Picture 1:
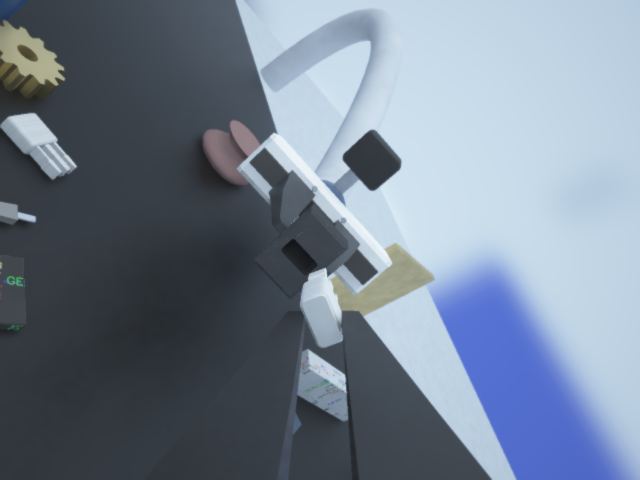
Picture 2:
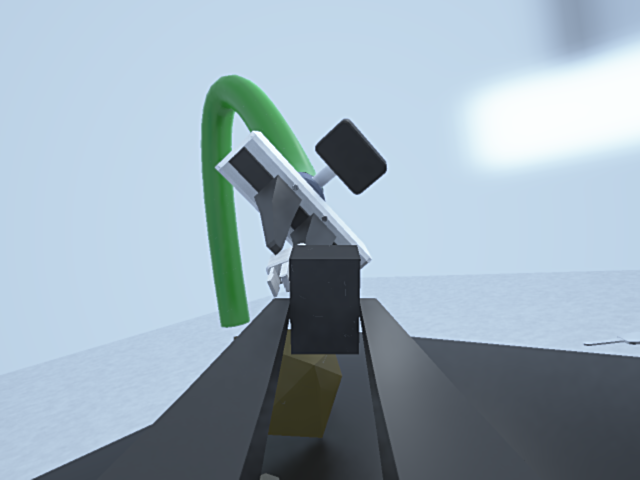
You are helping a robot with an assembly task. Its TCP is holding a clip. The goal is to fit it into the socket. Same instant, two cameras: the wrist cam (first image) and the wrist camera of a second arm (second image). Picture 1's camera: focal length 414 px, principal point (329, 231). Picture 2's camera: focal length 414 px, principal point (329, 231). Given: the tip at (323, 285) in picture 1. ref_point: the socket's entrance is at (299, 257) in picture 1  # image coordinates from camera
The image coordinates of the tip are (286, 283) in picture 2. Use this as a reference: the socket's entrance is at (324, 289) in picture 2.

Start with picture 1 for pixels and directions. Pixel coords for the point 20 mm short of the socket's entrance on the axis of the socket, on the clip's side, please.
(295, 268)
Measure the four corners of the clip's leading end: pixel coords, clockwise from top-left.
(308, 274), (325, 267), (337, 297), (321, 303)
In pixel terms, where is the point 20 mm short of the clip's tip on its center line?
(322, 302)
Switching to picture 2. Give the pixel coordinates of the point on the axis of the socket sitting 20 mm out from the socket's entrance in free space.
(324, 273)
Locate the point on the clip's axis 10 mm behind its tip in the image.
(287, 275)
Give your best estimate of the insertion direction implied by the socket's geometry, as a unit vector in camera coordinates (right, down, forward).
[0.00, 0.23, -0.97]
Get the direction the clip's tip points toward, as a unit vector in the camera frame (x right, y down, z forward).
[0.05, 0.22, -0.97]
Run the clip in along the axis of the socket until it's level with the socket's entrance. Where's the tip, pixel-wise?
(285, 288)
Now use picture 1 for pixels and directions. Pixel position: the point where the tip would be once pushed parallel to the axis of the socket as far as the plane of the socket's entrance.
(323, 281)
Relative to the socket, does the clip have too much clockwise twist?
Yes.
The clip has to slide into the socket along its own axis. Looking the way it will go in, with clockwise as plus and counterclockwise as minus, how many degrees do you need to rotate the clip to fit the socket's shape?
-21°
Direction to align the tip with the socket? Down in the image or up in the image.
up
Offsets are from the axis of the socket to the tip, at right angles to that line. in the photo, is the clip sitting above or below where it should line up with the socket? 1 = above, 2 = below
2
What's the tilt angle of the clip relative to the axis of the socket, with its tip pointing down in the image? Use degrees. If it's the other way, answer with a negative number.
-2
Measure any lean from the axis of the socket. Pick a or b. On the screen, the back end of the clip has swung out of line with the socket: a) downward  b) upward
a
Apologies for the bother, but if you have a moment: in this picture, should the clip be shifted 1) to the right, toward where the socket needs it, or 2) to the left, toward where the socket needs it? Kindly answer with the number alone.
2
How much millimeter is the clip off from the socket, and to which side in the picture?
11.3 mm to the right
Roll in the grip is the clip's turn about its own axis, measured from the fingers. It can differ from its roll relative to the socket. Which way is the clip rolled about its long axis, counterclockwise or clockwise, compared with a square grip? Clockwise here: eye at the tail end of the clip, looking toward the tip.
counterclockwise
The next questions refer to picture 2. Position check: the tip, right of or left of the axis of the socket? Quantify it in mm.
16.1 mm left
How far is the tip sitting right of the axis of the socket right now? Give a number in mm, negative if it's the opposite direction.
-16.1
